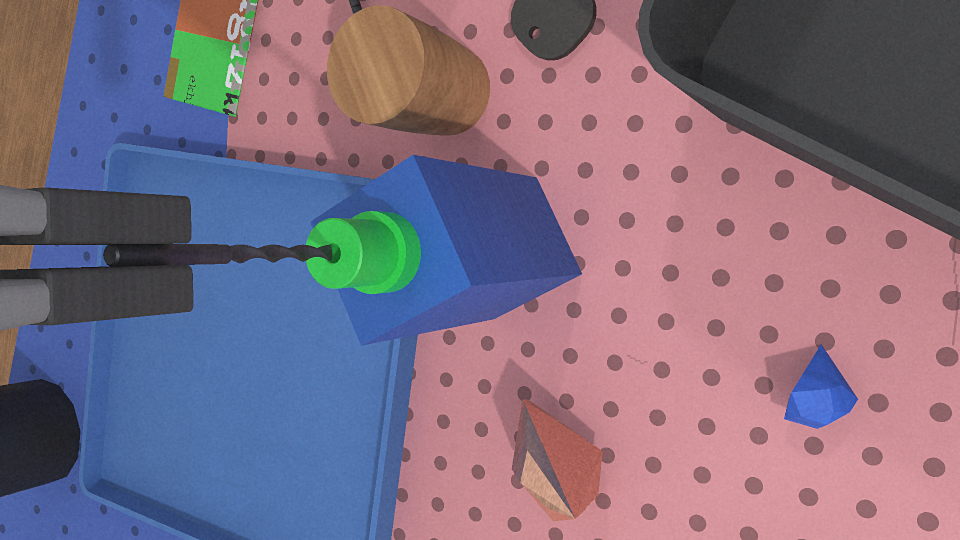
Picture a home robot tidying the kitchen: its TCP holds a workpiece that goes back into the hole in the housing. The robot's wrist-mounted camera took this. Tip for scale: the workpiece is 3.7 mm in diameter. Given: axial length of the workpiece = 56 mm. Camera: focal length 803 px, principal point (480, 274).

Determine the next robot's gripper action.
It's lined up and straight, so push it straight in.
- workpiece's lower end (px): (329, 253)
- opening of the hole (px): (332, 253)
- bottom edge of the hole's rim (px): (332, 263)
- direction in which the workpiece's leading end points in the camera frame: [0.45, -0.03, 0.89]
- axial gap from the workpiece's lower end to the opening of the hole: 1.2 mm
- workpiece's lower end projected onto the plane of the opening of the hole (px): (332, 253)
